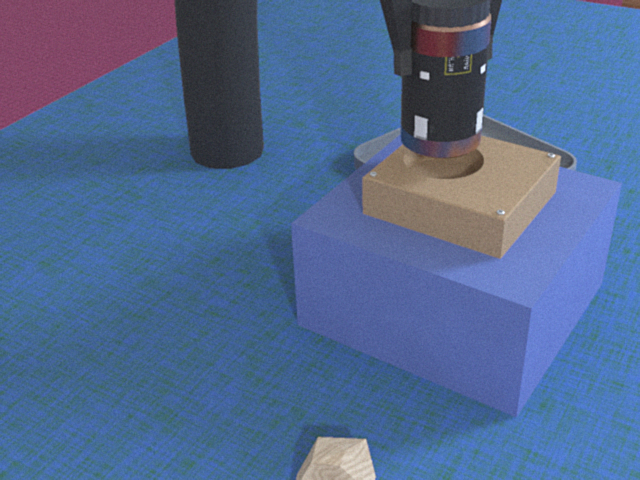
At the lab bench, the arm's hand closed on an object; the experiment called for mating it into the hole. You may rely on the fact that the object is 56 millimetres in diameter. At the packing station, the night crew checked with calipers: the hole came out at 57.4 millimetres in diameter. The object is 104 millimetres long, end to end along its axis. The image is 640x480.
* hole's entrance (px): [443, 158]
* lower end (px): [440, 140]
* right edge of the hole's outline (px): [484, 160]
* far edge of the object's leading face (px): [441, 123]
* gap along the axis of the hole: 16.7 mm
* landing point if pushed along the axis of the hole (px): [439, 161]
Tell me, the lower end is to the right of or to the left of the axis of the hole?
left
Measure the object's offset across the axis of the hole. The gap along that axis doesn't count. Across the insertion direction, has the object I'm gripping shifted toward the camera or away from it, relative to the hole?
It has shifted toward the camera.
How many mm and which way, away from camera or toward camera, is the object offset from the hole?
4.0 mm toward the camera.
